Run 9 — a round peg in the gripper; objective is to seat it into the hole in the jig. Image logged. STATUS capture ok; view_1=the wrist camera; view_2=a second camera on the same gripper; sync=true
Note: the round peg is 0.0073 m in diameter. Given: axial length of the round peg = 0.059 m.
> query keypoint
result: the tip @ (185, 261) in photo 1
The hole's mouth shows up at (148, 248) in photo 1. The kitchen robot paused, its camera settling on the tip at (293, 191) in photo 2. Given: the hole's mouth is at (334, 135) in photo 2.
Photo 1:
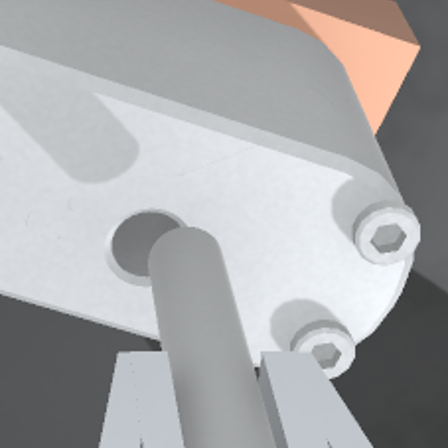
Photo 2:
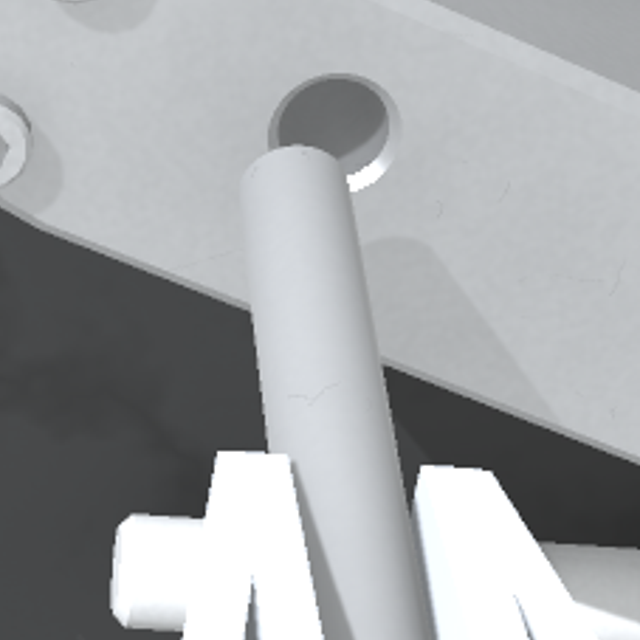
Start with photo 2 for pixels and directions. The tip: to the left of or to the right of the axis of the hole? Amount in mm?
left, 3.4 mm

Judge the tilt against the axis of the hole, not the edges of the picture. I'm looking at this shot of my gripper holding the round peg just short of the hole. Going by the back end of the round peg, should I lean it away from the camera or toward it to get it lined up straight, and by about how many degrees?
Toward the camera, 8°

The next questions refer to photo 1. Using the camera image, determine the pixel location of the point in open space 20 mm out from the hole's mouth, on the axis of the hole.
(166, 356)

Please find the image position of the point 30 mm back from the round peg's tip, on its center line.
(215, 398)

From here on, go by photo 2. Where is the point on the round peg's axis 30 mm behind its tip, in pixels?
(341, 509)

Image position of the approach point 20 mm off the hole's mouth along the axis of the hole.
(368, 285)

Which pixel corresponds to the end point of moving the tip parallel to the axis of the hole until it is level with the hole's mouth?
(286, 152)

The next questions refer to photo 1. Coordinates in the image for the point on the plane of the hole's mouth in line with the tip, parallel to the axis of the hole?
(180, 234)
